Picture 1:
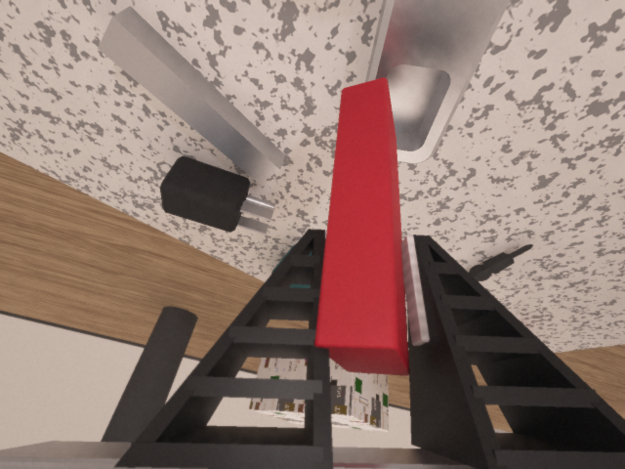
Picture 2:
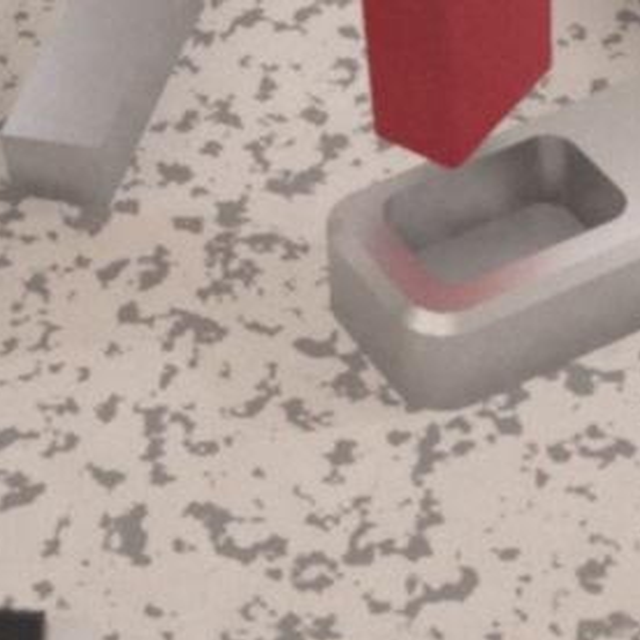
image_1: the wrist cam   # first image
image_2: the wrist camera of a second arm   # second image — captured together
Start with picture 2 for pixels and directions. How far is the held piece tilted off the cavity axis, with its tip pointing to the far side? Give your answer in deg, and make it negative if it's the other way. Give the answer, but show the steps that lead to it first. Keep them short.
Tip at (463, 99)
10 mm back along its center line: (460, 40)
If it were straight, that would be at (465, 36)
The difference has a component of 3.8 px to the near side
At about 4.85 px/mm, that's 3.8 / 4.85 = 0.8 mm
Its tail end leans asin(0.8 / 10) = 5° that way, so its tip points to the far side
=> 5
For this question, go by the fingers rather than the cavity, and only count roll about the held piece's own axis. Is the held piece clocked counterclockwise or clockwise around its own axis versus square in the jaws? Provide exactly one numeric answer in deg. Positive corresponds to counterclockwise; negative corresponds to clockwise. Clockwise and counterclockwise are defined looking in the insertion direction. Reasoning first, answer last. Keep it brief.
Across its tip, its midline runs from (421, 81) to (506, 118)
Square in the fingers, that would run from (436, 70) to (491, 129)
So it's rolled about 24° counterclockwise
=> 24
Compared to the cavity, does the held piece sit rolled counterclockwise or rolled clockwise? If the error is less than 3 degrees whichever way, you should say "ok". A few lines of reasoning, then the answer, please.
Across its tip, its midline runs from (421, 81) to (506, 118)
Matched to the cavity, that would run from (436, 70) to (491, 129)
So it's rolled about 24° counterclockwise
=> counterclockwise
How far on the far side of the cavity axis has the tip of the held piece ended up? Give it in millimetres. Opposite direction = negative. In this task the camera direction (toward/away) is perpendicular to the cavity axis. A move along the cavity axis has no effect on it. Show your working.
Picture 2: tip at (463, 99), cavity at (503, 206)
Picture 1: tip at (370, 116), cavity at (406, 112)
Let g be the gap along the axis, d the offset away from picture 2's camera, and s the offset to the right in picture 2
s ≈ -5.7 mm
In picture 2 it looks 13.8 mm out along the axis: 0.75 g + 0.66 d + 0.01 s = 13.8
In picture 1 it looks -1.2 mm out along the axis: 0.5 g - 0.72 d - 0.48 s = -1.2
Solving: g = 8.5 mm, d = 11.4 mm
=> 11.4
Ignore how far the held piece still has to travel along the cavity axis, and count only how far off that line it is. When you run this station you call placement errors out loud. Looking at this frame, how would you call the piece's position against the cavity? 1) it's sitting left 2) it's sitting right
1
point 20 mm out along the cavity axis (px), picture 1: (410, 148)
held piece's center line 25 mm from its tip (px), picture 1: (369, 173)
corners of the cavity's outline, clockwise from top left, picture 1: (390, 62), (455, 72), (419, 153), (367, 145)
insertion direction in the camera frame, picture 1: [0.14, -0.78, 0.61]
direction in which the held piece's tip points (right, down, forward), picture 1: [0.11, -0.83, 0.54]
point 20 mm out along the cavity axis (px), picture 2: (508, 83)
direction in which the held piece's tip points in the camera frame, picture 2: [0.10, 0.53, 0.84]
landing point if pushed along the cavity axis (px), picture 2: (463, 149)
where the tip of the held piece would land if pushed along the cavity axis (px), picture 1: (371, 103)
